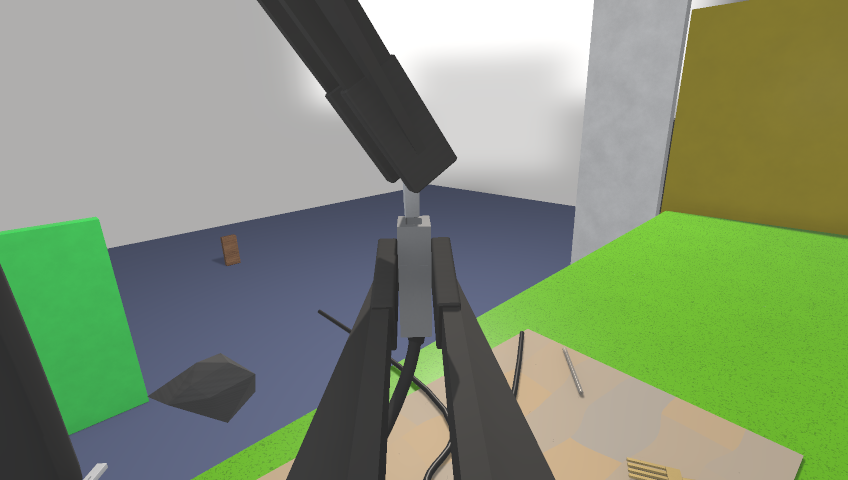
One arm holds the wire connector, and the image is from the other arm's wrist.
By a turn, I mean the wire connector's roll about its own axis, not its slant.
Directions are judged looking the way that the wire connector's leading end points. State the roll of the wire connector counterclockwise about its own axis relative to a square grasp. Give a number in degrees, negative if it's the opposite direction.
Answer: -22.3
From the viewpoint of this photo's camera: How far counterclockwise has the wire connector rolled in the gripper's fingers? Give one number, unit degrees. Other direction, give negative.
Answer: -22.3
